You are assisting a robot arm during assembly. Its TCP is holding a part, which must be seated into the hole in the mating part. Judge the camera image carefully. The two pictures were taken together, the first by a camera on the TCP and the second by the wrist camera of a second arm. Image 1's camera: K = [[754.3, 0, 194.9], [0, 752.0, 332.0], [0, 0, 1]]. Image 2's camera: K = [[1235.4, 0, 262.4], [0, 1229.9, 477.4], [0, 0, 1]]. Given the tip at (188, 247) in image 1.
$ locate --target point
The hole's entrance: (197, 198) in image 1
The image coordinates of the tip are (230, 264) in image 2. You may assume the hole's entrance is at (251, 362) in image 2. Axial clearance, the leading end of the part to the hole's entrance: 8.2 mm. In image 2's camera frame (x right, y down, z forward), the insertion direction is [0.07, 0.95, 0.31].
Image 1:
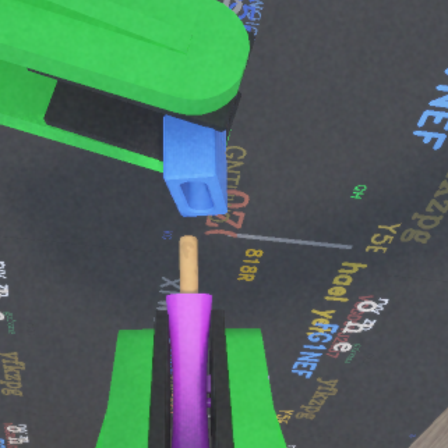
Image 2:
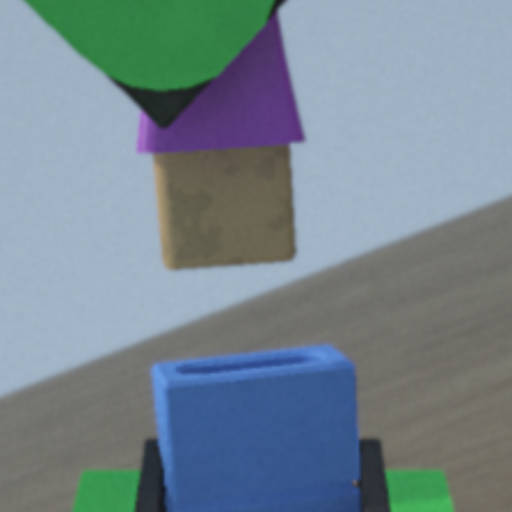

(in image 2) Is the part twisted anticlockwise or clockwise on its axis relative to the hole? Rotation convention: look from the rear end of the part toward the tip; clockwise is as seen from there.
Clockwise
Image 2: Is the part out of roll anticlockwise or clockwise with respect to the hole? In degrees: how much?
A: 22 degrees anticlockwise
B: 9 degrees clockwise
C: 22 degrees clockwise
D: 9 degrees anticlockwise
B
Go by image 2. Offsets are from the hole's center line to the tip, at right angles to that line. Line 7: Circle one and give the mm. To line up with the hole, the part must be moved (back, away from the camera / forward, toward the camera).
Back, away from the camera, 1.4 mm
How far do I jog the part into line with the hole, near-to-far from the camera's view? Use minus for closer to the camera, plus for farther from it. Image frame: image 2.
+1.4 mm
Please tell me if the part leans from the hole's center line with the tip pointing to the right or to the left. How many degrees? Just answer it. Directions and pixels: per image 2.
0 degrees
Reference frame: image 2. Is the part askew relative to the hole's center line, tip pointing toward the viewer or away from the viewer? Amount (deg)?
0 degrees
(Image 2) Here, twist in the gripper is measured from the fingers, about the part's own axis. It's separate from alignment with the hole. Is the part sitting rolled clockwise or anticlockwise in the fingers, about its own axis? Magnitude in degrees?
0 degrees
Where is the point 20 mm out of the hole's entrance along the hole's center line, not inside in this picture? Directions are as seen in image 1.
(199, 326)
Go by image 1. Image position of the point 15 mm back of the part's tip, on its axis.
(189, 346)
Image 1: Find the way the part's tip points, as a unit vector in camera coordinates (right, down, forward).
[-0.01, -0.98, 0.22]
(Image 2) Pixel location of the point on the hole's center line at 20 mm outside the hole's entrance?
(233, 104)
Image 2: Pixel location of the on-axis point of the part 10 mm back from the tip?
(220, 130)
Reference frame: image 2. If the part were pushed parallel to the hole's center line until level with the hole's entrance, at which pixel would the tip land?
(237, 367)
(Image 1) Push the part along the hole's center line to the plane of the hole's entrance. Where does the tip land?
(188, 195)
